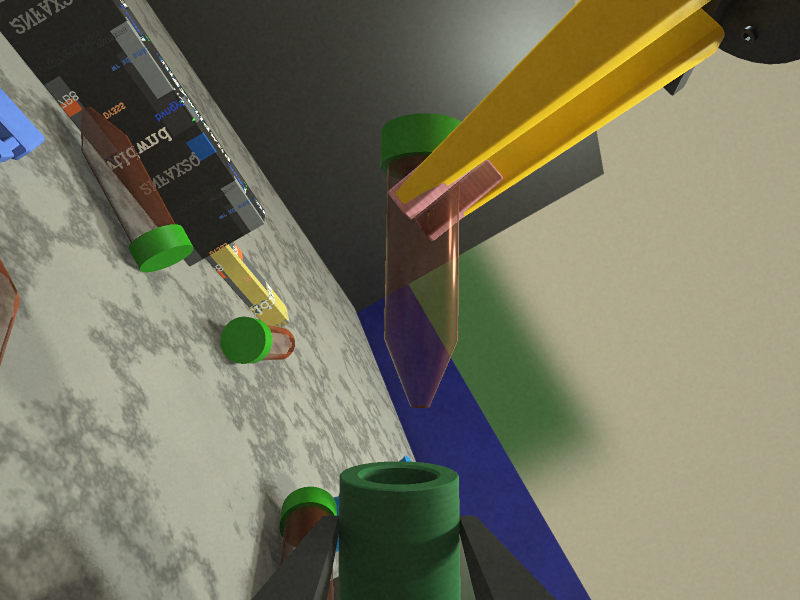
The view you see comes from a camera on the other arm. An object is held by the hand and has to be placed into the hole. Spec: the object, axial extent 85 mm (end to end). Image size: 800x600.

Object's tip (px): (419, 406)
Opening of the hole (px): (399, 473)
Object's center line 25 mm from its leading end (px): (421, 323)
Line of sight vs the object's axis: 84 deg
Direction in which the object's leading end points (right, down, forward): [-0.02, 1.00, -0.09]
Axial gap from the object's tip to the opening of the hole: 20 mm
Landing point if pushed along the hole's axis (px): (420, 475)
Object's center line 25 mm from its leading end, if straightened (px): (419, 323)
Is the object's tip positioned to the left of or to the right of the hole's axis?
Right
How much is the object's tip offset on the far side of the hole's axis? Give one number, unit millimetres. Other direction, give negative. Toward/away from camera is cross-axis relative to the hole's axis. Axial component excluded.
-1
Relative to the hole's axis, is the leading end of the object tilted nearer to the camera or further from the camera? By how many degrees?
0 deg
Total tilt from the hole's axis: 1 deg
